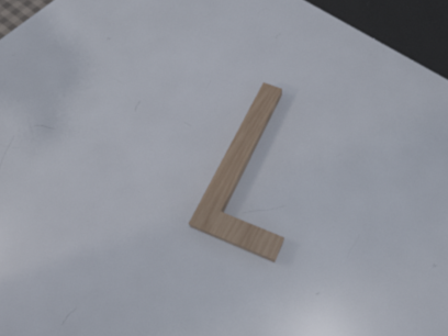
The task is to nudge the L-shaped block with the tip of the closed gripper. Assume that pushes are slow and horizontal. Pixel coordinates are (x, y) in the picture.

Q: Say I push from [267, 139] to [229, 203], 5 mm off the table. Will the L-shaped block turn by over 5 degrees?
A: No.
